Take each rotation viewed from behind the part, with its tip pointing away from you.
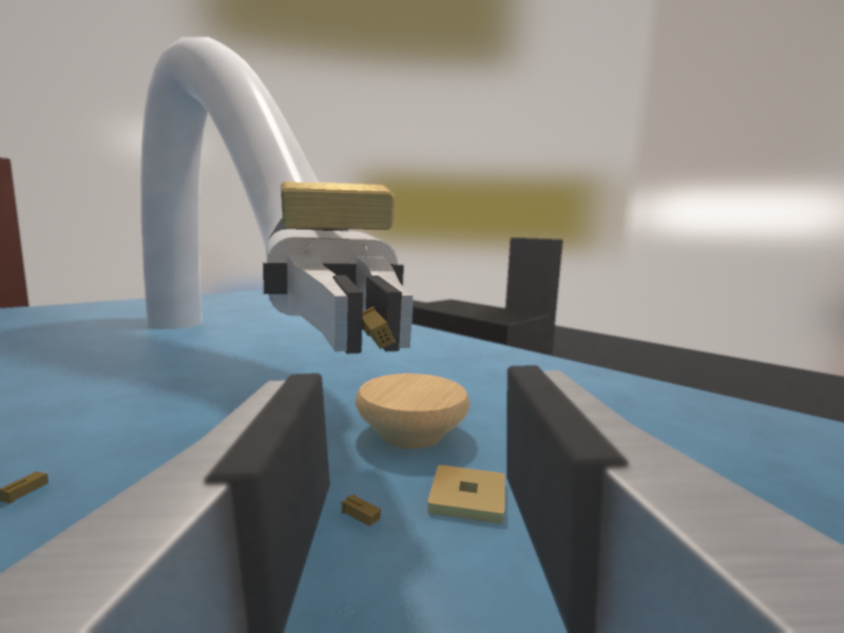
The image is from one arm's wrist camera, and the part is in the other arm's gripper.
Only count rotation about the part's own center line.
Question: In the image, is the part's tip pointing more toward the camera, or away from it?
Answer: toward

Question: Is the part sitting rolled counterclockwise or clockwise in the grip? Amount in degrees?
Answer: 25° clockwise
